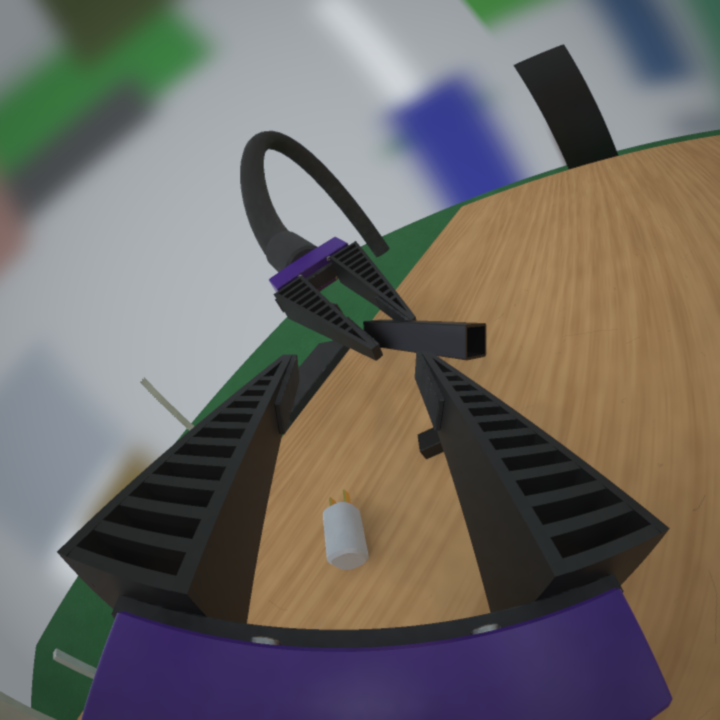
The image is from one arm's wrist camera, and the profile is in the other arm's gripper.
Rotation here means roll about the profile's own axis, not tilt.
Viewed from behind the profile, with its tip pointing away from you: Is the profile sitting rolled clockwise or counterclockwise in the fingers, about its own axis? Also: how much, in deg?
Counterclockwise, 32.0°
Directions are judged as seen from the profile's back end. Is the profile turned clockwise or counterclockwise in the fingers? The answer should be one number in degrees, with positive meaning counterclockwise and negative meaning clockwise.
32.0
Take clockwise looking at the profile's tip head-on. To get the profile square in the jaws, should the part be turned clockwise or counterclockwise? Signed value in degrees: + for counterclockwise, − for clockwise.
32.0
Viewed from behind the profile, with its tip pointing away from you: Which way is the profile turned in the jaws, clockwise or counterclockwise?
Counterclockwise
